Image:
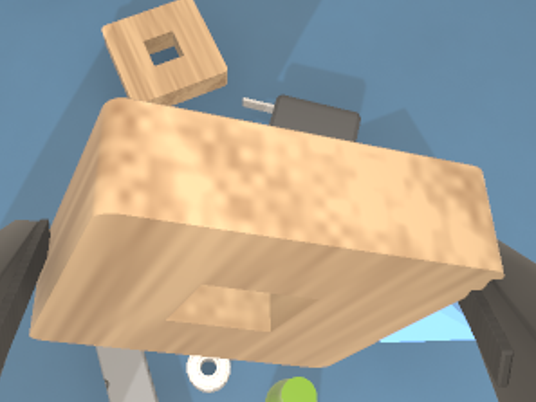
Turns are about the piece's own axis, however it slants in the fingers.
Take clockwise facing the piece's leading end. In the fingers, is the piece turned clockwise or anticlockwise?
anticlockwise
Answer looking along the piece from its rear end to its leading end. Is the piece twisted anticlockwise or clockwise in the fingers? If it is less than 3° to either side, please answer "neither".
clockwise
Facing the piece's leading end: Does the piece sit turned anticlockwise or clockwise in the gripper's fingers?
anticlockwise
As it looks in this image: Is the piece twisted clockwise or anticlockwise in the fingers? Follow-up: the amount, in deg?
20.3° clockwise
